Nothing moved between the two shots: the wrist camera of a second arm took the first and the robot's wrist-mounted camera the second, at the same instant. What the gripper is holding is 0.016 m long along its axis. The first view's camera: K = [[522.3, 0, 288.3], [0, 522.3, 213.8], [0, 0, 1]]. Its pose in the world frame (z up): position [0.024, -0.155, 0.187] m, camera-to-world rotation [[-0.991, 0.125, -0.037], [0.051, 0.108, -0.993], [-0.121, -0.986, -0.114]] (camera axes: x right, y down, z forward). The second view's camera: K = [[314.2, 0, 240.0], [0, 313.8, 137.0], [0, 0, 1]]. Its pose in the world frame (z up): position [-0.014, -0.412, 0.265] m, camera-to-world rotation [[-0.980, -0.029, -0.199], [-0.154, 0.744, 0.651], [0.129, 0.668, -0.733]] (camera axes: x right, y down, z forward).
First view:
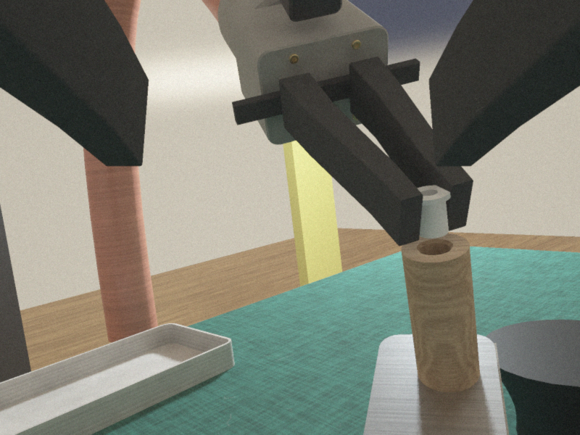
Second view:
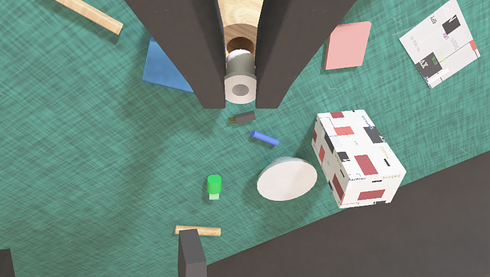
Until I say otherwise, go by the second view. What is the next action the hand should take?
It's lined up and straight, so guide it straight in.
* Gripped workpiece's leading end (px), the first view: (433, 231)
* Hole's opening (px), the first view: (434, 246)
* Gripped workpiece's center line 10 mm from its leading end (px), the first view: (430, 208)
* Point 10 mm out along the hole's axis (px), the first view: (432, 223)
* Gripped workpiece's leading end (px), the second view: (240, 60)
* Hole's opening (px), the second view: (240, 50)
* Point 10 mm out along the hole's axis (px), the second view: (240, 66)
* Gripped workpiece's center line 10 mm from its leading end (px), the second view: (240, 78)
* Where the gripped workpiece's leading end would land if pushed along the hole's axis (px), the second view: (240, 50)
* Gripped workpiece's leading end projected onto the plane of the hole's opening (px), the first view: (434, 246)
